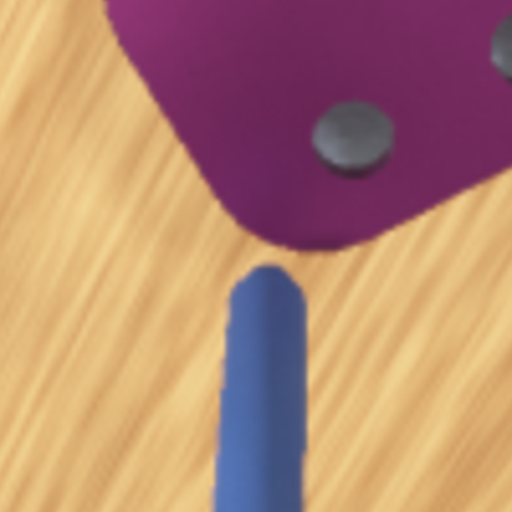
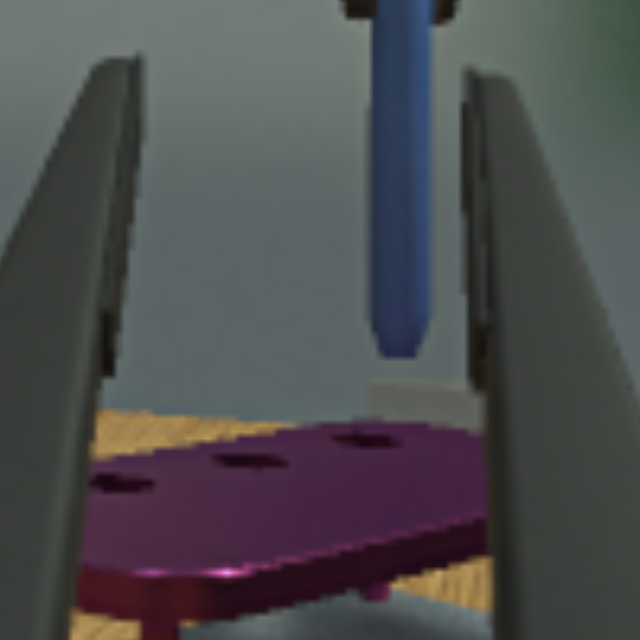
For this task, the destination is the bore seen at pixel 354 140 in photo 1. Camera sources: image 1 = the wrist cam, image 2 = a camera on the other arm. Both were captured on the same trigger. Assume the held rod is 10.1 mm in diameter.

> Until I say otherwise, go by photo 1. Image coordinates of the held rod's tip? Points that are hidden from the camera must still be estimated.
[268, 280]
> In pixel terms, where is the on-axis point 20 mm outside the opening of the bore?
[361, 184]
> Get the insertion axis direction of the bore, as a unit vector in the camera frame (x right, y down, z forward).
[0.00, -0.52, 0.85]
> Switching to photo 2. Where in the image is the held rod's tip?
[399, 357]
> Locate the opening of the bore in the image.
[366, 440]
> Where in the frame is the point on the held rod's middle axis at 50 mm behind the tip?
[401, 48]
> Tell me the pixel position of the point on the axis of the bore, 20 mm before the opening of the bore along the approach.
[373, 310]
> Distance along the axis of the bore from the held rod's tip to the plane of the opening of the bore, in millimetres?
10.1 mm
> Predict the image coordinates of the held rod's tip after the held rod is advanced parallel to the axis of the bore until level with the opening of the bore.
[395, 419]
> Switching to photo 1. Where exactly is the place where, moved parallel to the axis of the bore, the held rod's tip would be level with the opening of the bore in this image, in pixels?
[268, 255]
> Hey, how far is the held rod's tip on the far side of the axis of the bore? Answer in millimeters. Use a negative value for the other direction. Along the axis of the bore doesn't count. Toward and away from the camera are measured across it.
15.9
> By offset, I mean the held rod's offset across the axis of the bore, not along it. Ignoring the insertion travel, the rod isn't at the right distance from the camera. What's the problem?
It's too far from the camera.
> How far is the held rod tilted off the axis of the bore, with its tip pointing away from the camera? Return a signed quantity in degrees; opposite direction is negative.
-9
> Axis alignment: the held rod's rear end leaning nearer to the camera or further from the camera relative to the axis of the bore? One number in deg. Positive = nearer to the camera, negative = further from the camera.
-9
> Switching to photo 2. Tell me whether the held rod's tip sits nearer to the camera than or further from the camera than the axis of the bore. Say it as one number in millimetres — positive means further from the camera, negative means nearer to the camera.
19.8
